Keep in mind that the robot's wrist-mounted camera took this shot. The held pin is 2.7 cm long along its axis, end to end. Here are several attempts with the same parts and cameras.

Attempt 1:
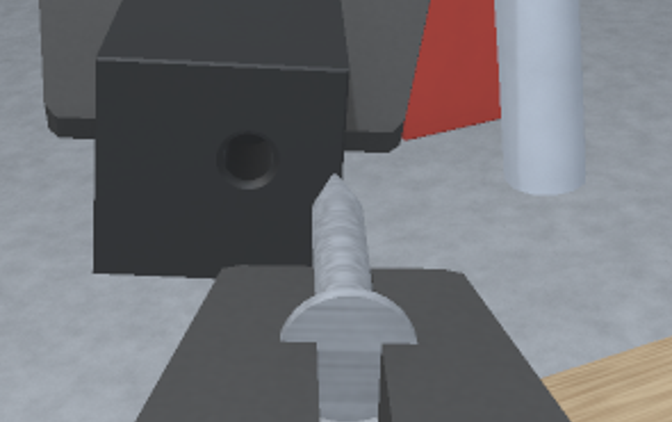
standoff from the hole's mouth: 11 mm

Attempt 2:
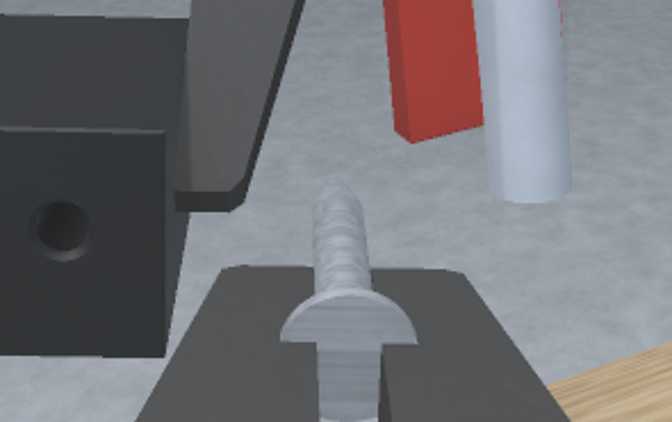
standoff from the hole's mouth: 3 mm

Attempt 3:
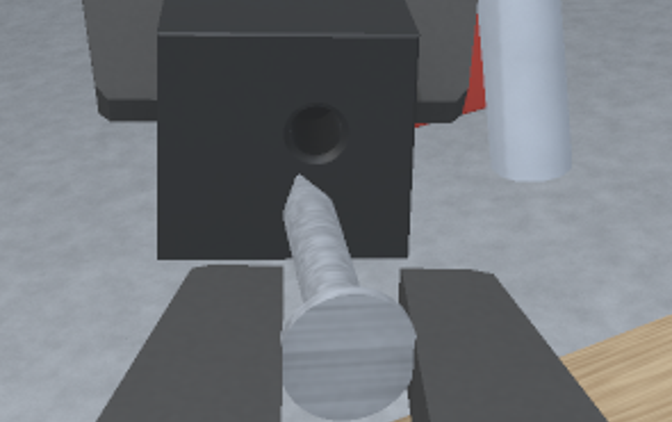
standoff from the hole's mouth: 8 mm

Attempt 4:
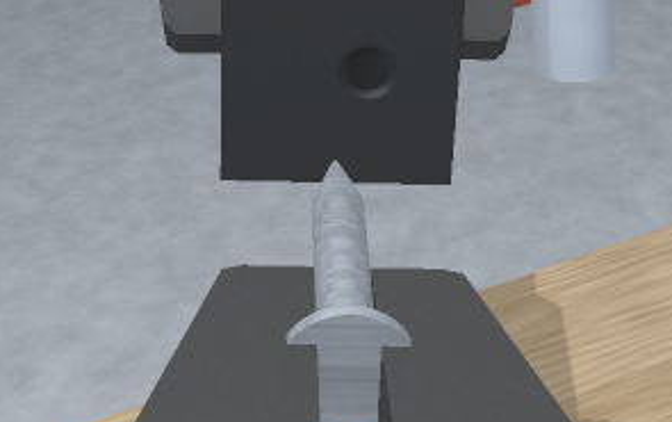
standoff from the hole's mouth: 18 mm

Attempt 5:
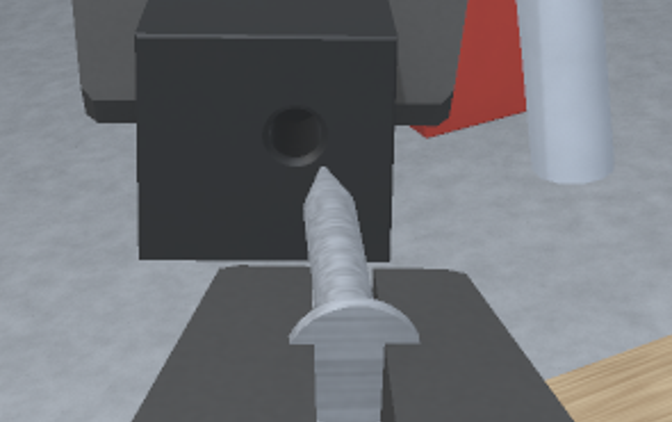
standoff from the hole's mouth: 8 mm

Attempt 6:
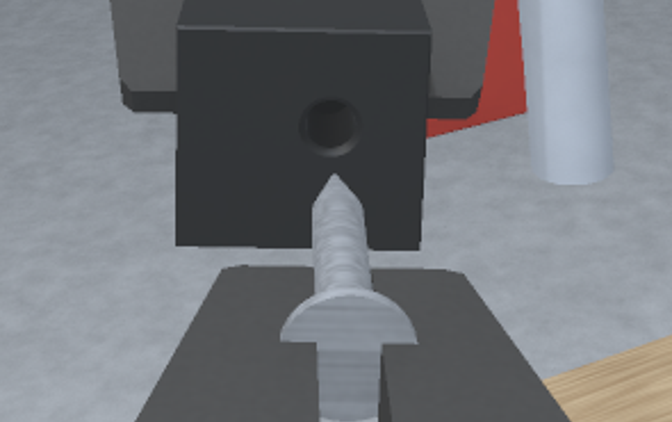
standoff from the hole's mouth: 11 mm
